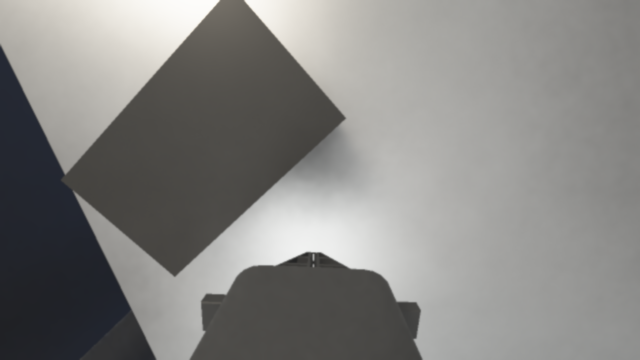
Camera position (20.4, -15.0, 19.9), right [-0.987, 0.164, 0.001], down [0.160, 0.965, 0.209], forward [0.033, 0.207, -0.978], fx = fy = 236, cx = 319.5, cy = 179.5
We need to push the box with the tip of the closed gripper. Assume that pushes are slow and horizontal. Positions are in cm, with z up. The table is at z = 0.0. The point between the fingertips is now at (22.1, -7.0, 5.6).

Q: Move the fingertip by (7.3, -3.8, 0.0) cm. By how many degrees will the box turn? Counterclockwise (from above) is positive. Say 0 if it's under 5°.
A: -18

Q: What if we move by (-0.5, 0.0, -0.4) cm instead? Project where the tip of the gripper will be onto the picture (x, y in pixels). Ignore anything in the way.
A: (321, 250)

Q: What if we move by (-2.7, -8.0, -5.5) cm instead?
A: (331, 127)
